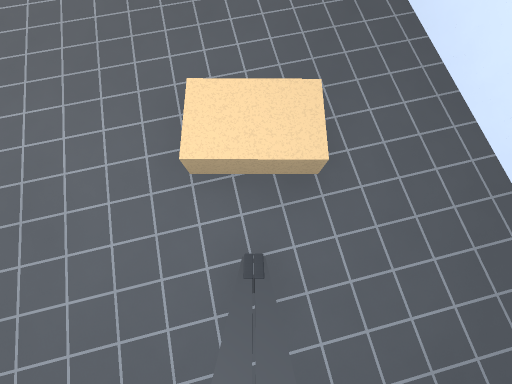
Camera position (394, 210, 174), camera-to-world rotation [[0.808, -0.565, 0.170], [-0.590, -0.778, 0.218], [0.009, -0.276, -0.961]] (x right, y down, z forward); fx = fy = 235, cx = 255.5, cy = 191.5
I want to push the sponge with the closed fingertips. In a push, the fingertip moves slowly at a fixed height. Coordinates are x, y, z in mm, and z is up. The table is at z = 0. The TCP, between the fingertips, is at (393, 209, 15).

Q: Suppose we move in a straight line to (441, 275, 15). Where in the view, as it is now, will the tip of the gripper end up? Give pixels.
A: (253, 146)

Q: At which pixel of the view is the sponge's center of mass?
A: (254, 127)

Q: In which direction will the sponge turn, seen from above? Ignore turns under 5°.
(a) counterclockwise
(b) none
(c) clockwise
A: b

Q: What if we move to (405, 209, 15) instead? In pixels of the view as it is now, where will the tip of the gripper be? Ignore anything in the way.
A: (268, 249)

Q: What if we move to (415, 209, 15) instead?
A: (280, 240)
